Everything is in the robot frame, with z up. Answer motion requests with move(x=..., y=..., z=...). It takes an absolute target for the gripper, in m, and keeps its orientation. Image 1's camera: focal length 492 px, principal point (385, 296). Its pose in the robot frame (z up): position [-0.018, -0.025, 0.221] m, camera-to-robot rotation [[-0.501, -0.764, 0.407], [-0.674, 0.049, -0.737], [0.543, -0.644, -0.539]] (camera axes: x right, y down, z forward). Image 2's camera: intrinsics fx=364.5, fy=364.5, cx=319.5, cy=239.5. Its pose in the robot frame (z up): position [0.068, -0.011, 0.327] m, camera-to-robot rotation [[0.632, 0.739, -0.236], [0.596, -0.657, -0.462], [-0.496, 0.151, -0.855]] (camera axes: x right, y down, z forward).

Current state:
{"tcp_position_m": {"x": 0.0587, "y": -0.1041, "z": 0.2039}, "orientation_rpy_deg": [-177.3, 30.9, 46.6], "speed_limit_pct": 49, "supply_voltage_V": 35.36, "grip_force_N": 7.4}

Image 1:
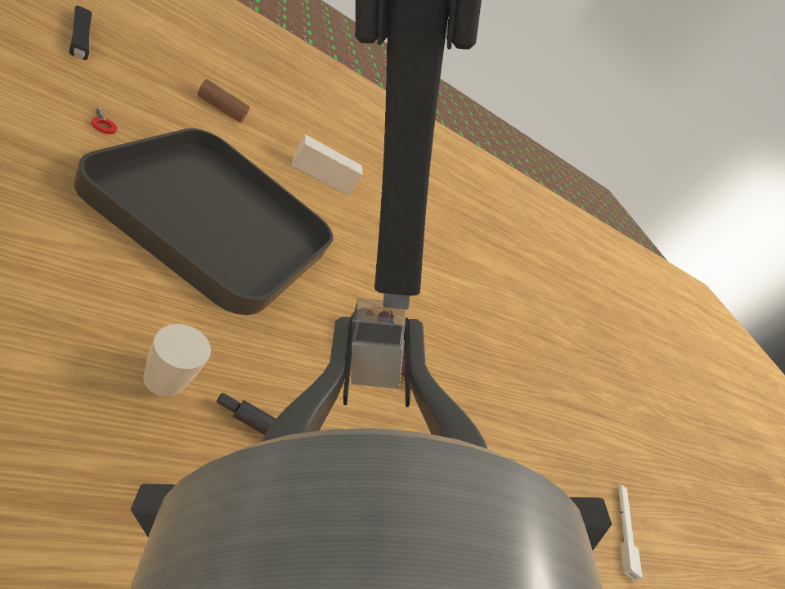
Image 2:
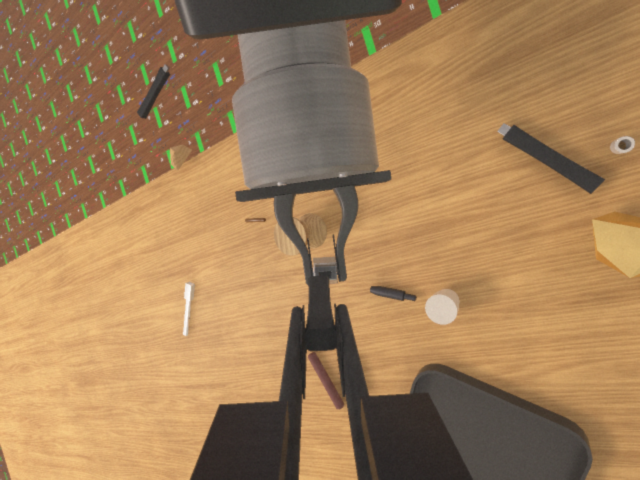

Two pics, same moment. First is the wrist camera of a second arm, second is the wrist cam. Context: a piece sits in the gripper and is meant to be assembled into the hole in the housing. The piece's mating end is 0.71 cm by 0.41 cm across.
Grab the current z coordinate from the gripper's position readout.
0.2039
